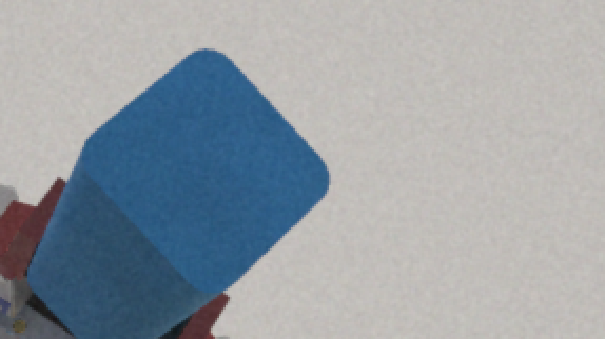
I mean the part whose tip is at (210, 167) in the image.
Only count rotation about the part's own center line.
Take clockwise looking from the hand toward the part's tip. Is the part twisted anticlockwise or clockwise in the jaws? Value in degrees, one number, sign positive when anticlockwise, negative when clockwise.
+13

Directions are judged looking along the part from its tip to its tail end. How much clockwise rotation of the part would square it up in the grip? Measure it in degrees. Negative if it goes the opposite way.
-13

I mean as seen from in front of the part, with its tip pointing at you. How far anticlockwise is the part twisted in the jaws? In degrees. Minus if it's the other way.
-13

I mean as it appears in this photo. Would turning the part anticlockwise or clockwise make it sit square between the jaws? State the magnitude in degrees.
13 degrees anticlockwise
